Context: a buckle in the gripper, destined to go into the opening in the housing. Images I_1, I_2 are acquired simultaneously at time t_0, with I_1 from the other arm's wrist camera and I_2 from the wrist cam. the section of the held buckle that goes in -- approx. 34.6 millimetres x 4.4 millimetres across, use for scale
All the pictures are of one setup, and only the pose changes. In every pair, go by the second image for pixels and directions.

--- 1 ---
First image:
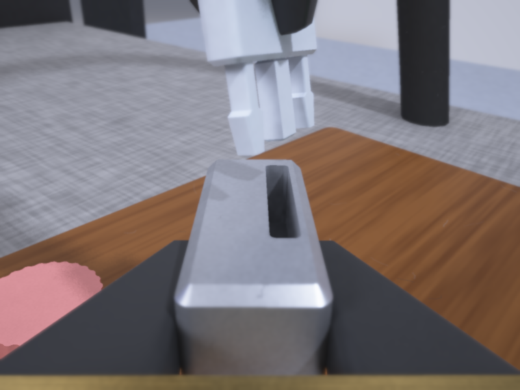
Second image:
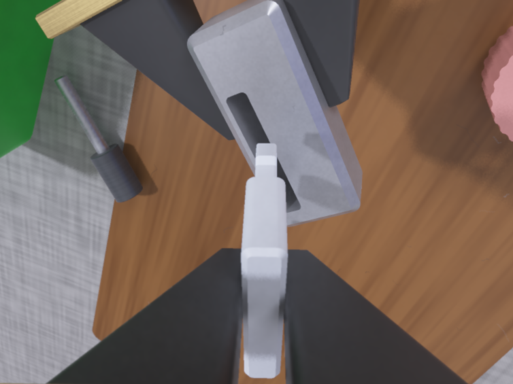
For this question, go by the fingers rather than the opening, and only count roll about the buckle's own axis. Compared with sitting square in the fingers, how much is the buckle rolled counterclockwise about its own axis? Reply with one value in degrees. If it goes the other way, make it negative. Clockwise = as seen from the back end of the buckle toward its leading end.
0
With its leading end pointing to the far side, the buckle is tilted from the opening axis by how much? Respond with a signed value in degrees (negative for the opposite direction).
-1
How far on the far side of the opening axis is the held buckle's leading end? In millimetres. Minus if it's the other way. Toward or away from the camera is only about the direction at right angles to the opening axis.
3.9
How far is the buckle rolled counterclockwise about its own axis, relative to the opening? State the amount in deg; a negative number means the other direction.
-26
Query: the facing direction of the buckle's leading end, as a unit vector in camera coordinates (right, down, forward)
[0.02, -0.65, 0.76]

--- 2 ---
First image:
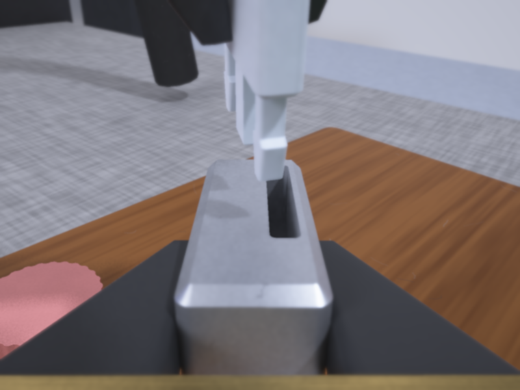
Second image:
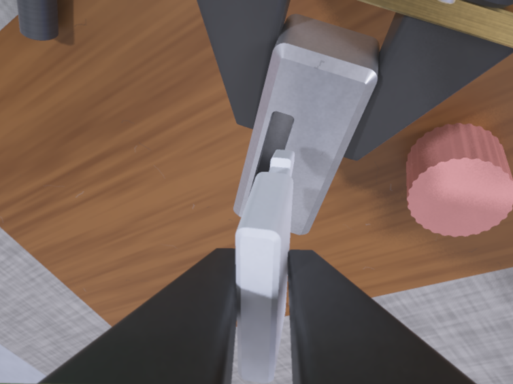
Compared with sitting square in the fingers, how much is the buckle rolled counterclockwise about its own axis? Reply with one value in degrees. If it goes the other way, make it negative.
0
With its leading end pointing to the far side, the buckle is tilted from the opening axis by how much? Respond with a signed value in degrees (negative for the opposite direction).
11
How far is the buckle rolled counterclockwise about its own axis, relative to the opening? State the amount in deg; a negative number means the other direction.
14
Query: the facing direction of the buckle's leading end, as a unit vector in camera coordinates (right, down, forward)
[0.17, -0.54, 0.82]

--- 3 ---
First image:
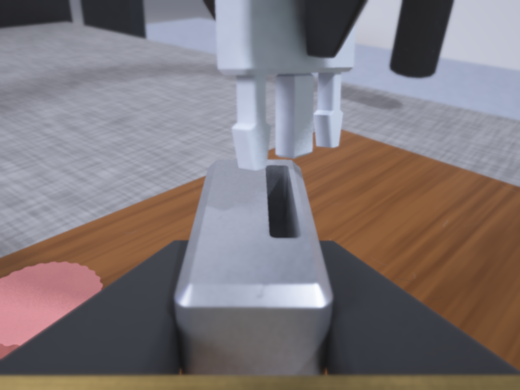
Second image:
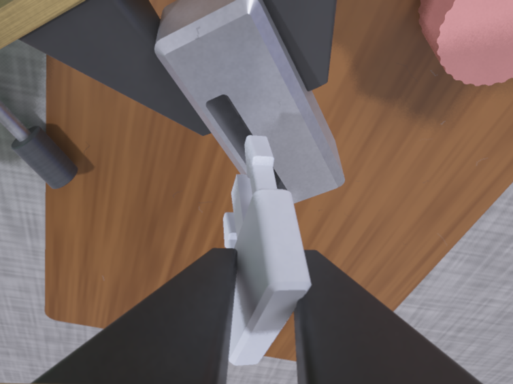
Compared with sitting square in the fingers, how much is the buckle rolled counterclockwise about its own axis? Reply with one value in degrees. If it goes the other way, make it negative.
-13
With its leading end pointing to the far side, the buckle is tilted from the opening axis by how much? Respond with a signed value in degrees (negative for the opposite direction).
-8
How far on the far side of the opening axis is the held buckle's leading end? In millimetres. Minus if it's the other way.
1.4
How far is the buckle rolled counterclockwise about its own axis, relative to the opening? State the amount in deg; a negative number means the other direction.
-38
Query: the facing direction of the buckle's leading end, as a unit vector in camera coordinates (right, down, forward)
[-0.13, -0.80, 0.58]

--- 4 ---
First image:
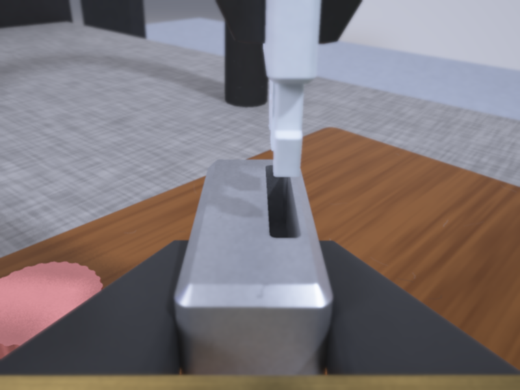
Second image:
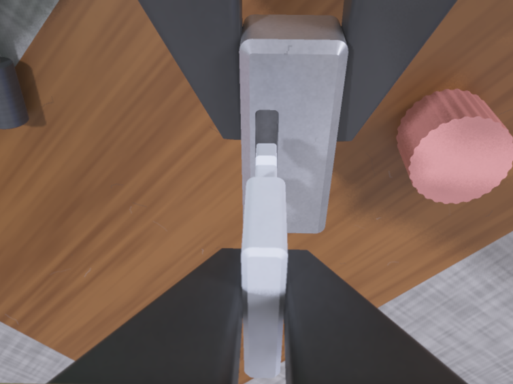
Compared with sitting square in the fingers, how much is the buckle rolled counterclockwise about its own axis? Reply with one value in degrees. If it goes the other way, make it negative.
0
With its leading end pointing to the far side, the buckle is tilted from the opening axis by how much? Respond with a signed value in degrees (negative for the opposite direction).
0
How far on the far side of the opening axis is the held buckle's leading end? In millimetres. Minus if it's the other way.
0.0
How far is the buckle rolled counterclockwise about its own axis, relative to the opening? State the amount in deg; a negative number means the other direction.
0
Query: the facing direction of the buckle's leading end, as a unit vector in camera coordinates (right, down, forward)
[0.02, -0.65, 0.76]

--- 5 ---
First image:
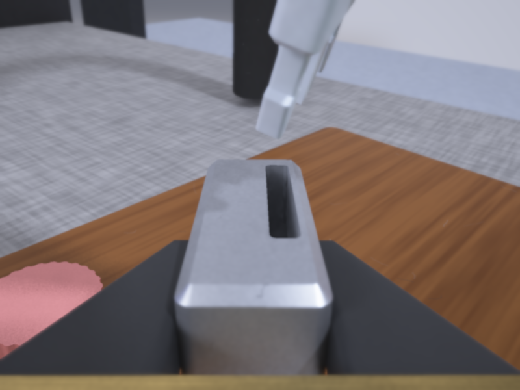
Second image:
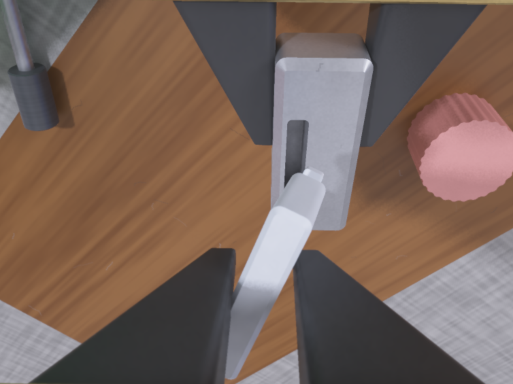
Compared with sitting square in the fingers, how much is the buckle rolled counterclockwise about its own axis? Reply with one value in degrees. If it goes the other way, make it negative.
-21
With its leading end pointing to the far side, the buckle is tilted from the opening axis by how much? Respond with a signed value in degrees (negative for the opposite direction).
21
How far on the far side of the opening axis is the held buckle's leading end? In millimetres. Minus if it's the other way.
-1.8
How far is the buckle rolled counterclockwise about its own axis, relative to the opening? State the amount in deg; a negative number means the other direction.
-19
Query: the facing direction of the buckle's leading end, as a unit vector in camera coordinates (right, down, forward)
[0.25, -0.35, 0.90]

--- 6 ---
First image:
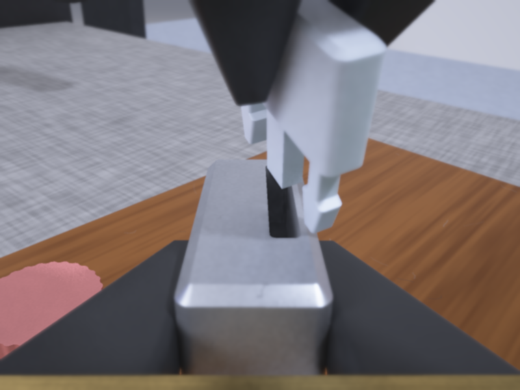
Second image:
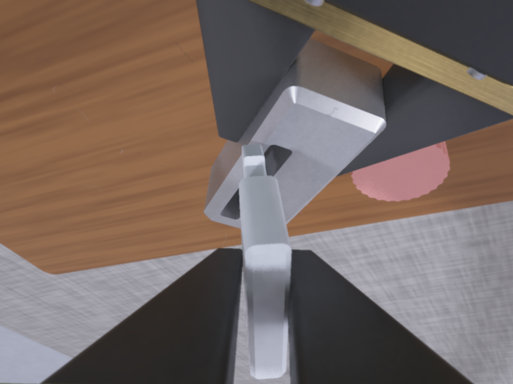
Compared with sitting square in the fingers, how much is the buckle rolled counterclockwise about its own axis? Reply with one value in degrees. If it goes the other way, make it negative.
1
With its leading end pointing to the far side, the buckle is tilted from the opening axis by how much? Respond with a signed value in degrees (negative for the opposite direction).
19
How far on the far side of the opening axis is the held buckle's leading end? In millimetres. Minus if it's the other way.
-2.8
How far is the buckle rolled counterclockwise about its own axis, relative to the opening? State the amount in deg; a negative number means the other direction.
24
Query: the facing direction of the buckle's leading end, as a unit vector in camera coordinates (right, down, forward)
[-0.09, -0.63, 0.77]
